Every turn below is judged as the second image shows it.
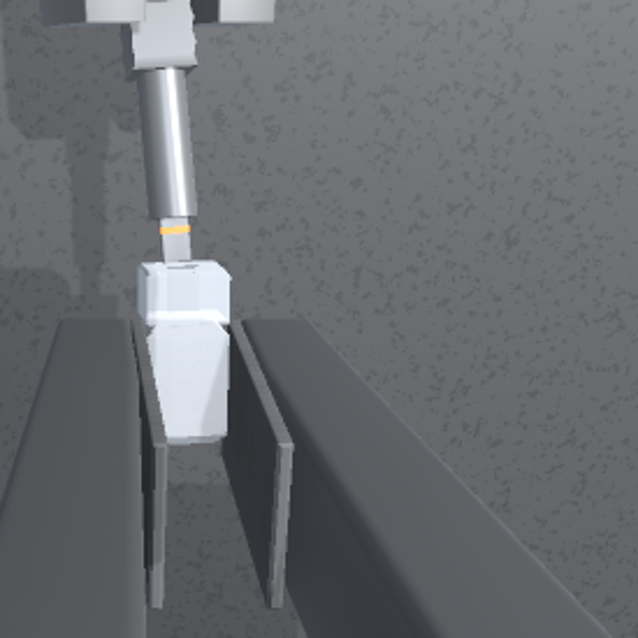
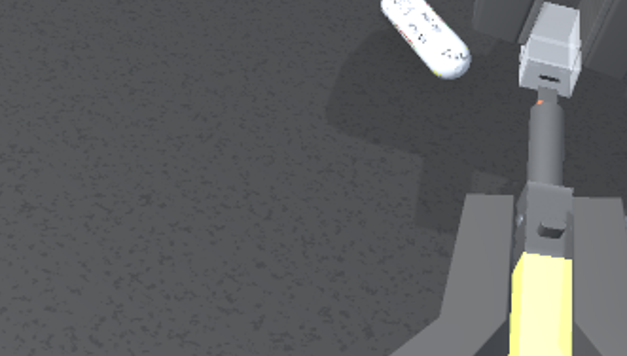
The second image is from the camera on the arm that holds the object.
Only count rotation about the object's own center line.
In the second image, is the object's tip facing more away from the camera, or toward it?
Away
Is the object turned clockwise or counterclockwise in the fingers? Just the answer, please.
Clockwise
